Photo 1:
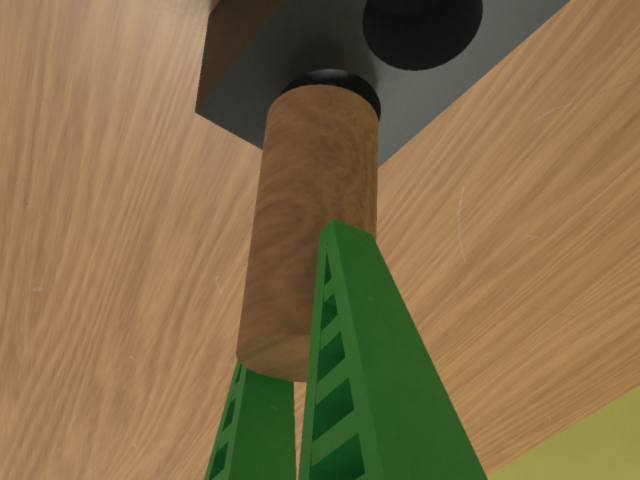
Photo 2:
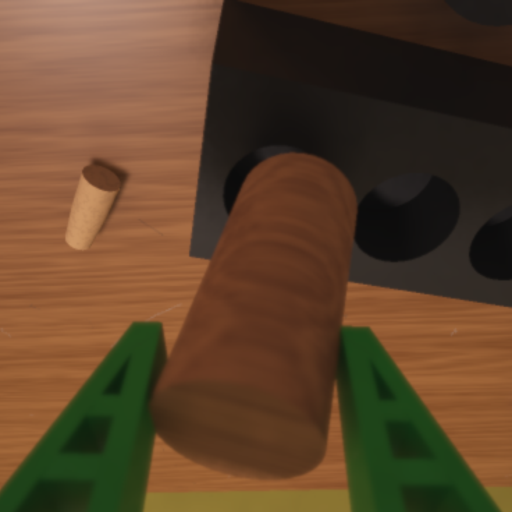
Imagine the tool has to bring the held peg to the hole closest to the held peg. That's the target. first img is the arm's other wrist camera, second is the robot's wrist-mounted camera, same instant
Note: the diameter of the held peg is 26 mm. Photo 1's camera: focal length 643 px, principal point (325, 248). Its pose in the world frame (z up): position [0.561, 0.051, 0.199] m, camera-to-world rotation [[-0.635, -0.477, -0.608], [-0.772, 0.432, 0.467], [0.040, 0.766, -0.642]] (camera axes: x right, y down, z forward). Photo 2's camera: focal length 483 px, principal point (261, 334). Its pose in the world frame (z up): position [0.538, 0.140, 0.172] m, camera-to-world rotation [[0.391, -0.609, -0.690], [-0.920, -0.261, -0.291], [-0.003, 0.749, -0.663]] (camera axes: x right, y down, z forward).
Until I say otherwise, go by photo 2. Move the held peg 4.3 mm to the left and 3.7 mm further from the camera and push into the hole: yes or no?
No. Swing the held peg's tail end 11.5 deg to the right, pivoting on its tip. Then make that move, and slide it straight in.
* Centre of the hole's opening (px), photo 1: (328, 114)
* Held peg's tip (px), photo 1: (322, 124)
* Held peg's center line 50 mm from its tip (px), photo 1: (307, 322)
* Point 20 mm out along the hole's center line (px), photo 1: (331, 169)
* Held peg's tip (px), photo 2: (297, 208)
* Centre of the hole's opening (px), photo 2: (277, 198)
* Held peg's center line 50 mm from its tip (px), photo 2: (247, 392)
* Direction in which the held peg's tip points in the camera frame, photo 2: [0.20, -0.73, 0.65]
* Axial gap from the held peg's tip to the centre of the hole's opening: 10.6 mm
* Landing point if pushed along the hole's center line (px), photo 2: (295, 183)
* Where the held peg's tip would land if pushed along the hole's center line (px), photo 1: (321, 96)

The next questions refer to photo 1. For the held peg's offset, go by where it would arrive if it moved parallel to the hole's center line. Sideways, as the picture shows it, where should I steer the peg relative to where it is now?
Further right

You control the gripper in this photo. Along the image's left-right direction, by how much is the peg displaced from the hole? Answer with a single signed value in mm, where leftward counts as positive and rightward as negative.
+1.5 mm
